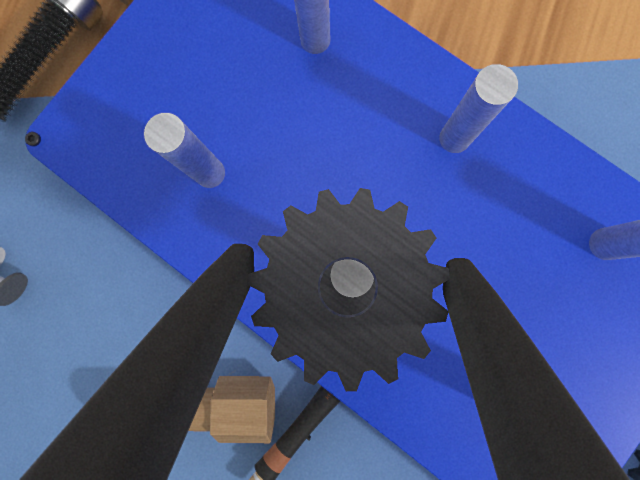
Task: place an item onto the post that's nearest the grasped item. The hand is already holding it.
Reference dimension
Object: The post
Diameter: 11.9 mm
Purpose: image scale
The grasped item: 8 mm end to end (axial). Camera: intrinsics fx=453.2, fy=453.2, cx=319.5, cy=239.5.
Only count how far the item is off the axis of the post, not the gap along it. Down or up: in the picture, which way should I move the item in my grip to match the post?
up
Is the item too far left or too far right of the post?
left
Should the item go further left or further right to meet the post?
right
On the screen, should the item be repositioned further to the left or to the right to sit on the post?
It should be repositioned further to the right.
